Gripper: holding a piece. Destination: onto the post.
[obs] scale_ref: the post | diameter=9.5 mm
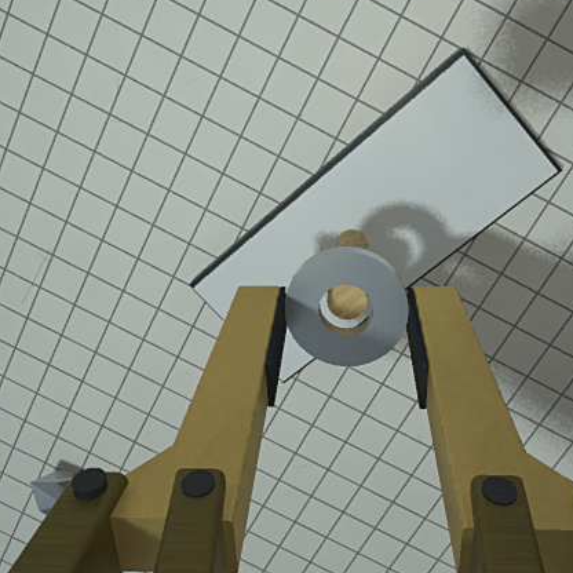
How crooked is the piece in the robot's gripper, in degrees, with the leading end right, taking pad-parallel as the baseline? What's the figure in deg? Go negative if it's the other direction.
2
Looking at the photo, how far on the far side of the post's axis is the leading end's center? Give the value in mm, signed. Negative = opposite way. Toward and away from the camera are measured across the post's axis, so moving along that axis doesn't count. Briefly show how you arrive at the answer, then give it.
Leading end at [346, 303], post at [346, 301]
Gap along the axis ≈ 4.4 mm
Pushed straight on, it lands at [347, 296]
Its miss has a component of 4.6 px to the near side
Scale that way ≈ 3.96 px/mm
Offset = 4.6 / 3.96 = 1.2 mm
=> -1.2
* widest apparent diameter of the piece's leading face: 121 px
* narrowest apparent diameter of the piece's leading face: 111 px
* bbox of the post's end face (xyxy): [326, 282, 367, 319]
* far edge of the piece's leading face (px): [341, 357]
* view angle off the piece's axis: 23°
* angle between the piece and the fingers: 8°
